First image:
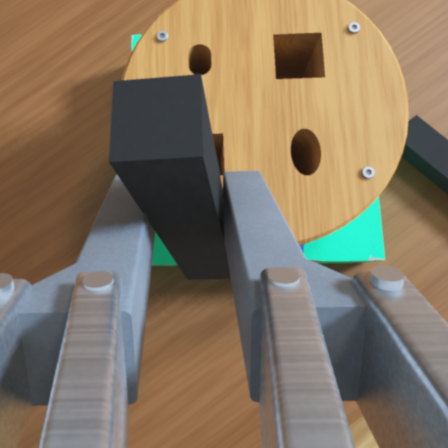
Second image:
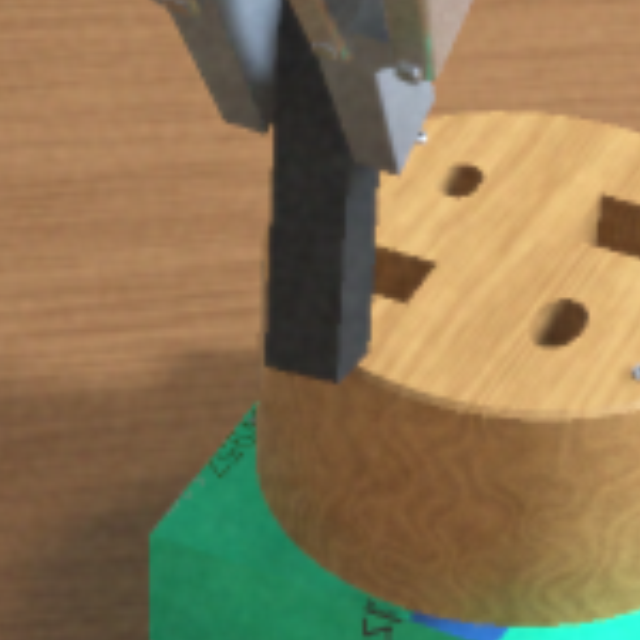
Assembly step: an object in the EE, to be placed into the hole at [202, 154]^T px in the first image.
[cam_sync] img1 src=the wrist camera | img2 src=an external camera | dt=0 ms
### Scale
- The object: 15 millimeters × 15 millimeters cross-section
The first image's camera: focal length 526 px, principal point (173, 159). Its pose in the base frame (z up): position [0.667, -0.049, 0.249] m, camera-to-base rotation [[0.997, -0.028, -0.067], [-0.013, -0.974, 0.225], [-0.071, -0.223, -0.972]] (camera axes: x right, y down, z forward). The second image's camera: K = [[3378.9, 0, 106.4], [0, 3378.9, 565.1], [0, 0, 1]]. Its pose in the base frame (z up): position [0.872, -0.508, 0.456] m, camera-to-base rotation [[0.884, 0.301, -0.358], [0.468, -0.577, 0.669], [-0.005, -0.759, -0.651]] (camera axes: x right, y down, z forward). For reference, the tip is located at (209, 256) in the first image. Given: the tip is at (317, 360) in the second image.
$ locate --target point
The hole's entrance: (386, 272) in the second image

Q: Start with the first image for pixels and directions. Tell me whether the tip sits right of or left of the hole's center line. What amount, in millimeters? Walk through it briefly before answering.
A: Tip at (209, 256), hole at (202, 154)
Gap along the axis ≈ 3.0 mm
Pushed straight in, it lands at (209, 257)
Its miss has a component of 6.0 px right
Scale that way ≈ 2.89 px/mm
Offset = 6.0 / 2.89 = 2.1 mm
Answer: 2.1 mm right
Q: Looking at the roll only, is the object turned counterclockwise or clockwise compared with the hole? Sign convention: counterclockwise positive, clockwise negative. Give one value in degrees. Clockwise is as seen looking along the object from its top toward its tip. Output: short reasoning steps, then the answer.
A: Across its tip, its midline runs from (187, 257) to (232, 256)
Matched to the hole, that would run from (187, 257) to (232, 256)
So it's rolled about 0°
Answer: 0
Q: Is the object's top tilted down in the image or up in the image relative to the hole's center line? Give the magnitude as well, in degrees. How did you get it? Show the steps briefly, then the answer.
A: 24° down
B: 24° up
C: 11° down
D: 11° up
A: Tip at (209, 256)
50 mm back along its center line: (191, 210)
If it were straight, that would be at (208, 247)
The difference has a component of 37.8 px up in the image
At about 4.12 px/mm, that's 37.8 / 4.12 = 9.2 mm
Its top leans asin(9.2 / 50) = 11° that way, so its tip points down in the image
Answer: D
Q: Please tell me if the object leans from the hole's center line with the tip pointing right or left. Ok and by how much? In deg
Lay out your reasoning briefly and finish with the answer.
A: Tip at (209, 256)
50 mm back along its center line: (191, 210)
If it were straight, that would be at (208, 247)
The difference has a component of 16.5 px left
At about 4.11 px/mm, that's 16.5 / 4.11 = 4.0 mm
Its top leans asin(4.0 / 50) = 5° that way, so its tip points right
Answer: 5° right
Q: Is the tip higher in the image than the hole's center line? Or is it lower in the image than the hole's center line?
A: lower
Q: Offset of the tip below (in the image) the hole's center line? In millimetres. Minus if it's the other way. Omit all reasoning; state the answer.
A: +35.6
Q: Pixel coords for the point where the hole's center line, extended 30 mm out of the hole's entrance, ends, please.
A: (200, 131)
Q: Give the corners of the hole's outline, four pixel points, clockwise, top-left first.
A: (180, 134), (223, 133), (224, 175), (181, 176)
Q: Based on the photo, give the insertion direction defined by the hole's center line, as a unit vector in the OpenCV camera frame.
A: [0.07, 0.22, 0.97]
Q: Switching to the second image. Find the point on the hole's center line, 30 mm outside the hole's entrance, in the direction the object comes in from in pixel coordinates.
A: (394, 144)
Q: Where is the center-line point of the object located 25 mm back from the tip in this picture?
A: (322, 238)
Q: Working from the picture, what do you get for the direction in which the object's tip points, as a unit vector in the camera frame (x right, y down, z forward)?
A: [-0.01, 0.87, 0.49]
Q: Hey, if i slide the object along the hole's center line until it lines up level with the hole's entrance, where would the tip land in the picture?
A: (316, 373)
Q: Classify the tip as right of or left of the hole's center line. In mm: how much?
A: 12.4 mm left
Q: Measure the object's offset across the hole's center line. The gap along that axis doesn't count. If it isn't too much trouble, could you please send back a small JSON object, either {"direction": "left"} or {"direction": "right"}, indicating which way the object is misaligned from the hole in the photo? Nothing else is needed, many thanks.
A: {"direction": "left"}
